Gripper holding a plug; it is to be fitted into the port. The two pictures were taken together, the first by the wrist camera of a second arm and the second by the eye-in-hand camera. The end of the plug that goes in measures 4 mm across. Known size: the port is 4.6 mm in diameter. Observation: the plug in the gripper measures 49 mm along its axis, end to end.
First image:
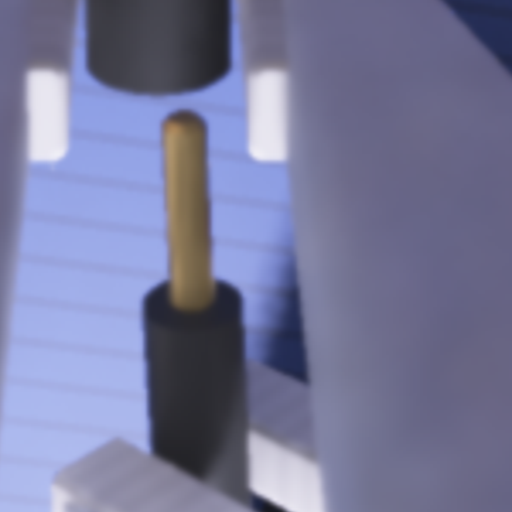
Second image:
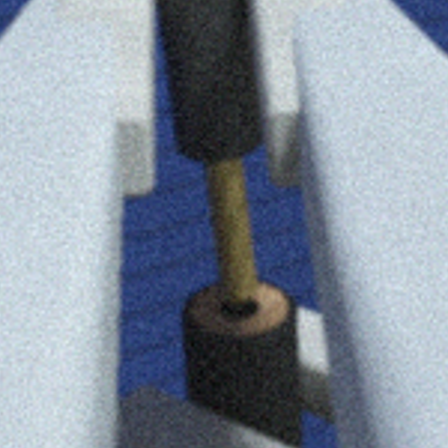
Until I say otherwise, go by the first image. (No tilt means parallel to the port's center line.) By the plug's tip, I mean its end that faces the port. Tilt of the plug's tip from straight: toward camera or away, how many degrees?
Toward, 3°
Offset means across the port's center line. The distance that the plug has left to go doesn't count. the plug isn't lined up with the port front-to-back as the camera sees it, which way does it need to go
back, away from the camera
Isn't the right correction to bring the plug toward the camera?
No
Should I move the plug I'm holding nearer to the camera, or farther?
I should move it farther.
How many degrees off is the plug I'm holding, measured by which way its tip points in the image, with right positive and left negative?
-2°
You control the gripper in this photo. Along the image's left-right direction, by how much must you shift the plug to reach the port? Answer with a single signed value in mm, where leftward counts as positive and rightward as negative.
+2.1 mm
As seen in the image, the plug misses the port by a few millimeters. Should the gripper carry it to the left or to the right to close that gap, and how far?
To the left, 2.1 mm
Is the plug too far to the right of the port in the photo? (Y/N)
Y
